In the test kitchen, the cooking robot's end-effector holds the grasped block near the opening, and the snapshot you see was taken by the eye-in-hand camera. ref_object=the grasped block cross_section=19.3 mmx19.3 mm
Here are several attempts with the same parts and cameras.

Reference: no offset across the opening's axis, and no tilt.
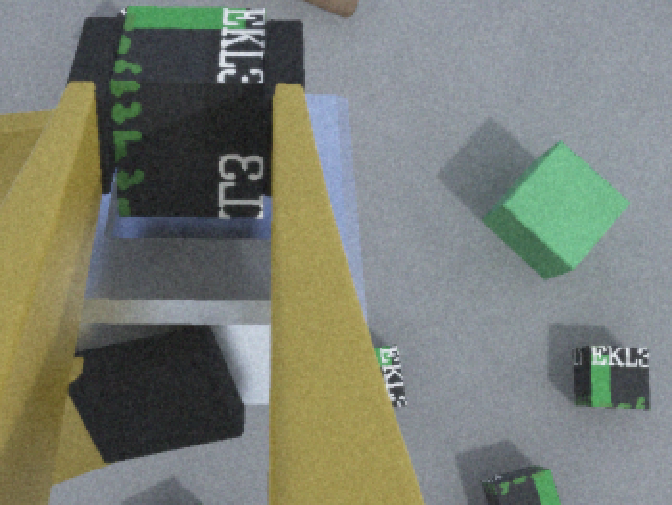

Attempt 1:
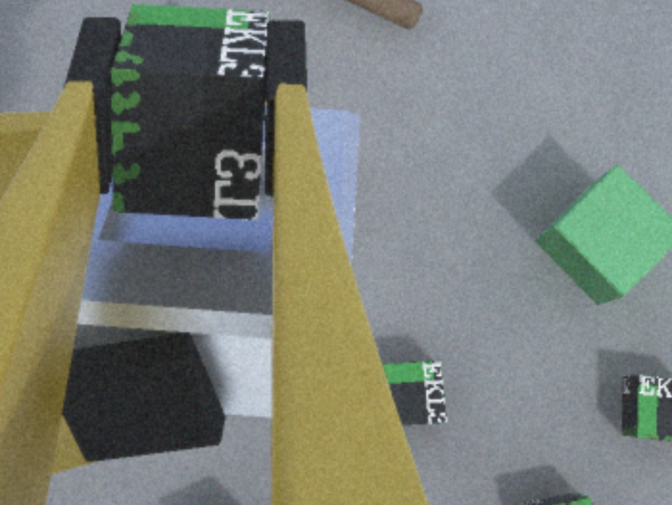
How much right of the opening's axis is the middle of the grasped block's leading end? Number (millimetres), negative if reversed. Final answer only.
0
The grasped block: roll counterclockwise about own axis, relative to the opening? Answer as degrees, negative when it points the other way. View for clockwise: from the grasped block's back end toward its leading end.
4
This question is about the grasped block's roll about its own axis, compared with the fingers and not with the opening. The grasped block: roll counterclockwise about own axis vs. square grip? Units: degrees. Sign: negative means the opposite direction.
-2
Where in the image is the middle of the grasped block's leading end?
[192, 176]

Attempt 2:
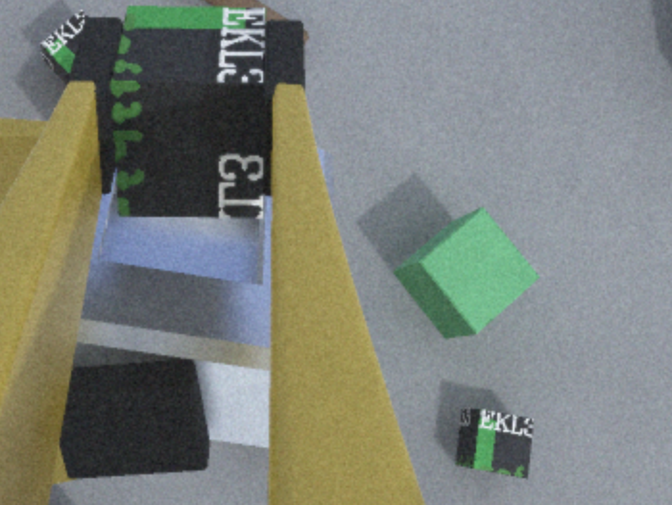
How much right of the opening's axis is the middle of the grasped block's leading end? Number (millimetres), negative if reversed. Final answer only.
0
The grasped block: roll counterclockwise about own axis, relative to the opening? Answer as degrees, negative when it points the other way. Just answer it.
1
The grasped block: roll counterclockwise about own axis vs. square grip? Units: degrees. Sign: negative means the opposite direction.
0
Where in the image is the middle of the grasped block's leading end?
[195, 173]

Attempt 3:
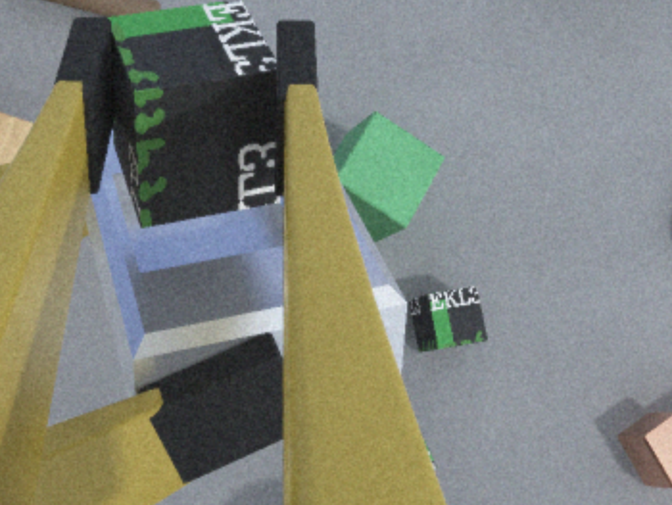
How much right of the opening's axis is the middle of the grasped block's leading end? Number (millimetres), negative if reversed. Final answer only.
-1
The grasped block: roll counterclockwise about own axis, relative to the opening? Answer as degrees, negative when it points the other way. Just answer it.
1
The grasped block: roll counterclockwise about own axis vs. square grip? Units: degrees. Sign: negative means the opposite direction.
18
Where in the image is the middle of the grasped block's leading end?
[194, 173]

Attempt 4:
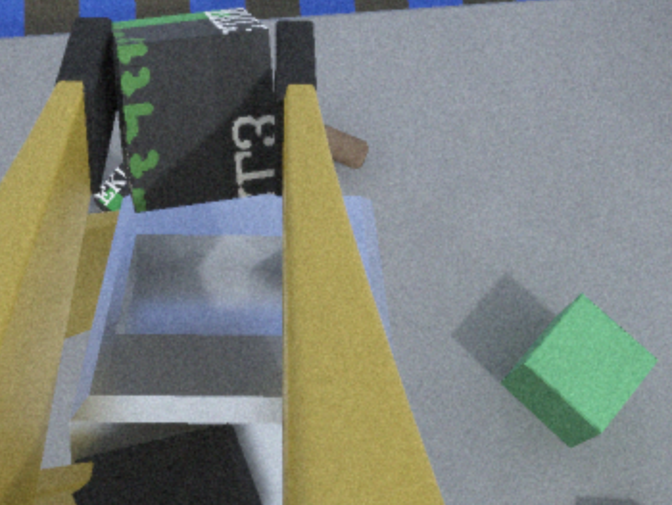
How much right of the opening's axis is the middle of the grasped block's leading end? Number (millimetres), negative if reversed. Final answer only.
-2
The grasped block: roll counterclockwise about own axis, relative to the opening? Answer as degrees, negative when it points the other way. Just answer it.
12
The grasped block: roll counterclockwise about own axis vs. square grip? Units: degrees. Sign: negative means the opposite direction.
11
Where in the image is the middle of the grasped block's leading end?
[199, 181]

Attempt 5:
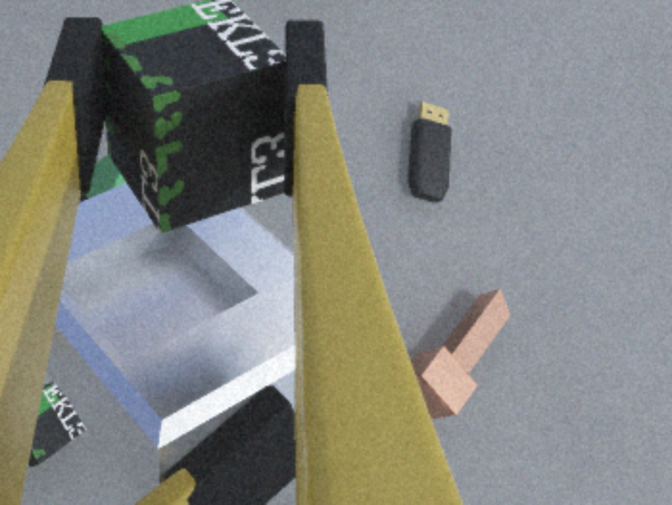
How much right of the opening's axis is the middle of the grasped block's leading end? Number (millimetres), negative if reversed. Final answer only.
7
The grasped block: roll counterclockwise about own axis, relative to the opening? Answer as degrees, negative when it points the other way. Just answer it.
-10
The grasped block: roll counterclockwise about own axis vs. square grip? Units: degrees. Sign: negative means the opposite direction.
28
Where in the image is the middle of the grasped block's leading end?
[196, 173]

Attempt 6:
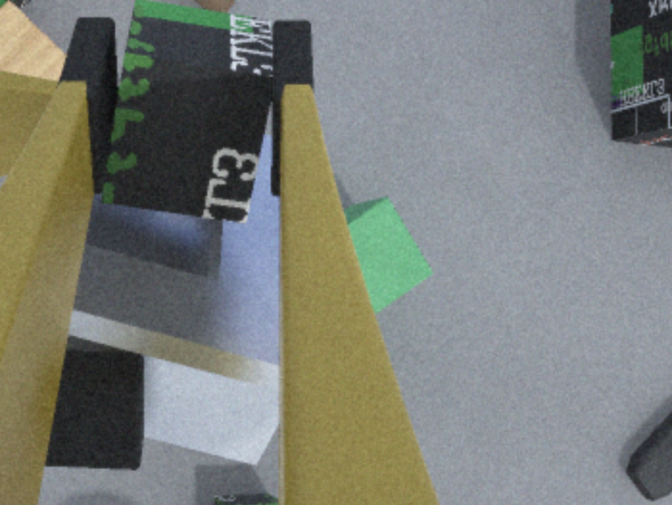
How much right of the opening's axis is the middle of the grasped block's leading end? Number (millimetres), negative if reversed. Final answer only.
3
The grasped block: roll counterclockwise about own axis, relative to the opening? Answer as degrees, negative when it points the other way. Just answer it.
0
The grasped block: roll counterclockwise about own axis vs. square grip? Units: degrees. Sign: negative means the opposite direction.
2
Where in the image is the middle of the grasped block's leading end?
[176, 177]

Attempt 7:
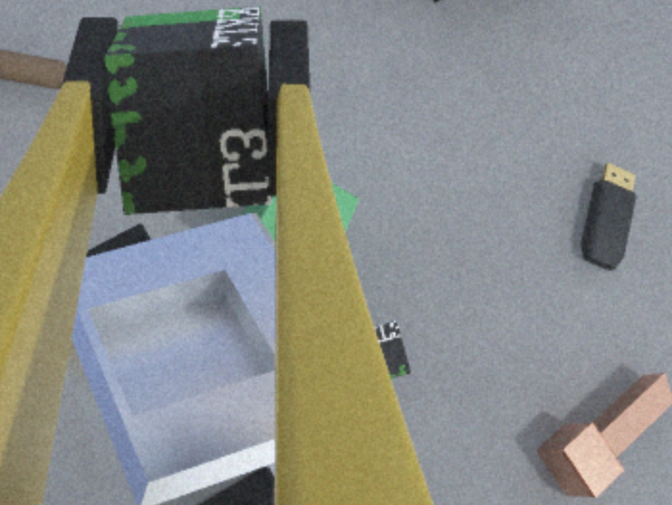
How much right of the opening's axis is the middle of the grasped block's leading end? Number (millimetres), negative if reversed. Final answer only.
4
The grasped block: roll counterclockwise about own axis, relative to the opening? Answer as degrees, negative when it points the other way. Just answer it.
-24
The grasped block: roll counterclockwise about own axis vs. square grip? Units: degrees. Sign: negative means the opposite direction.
-1
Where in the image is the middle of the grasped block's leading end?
[202, 181]
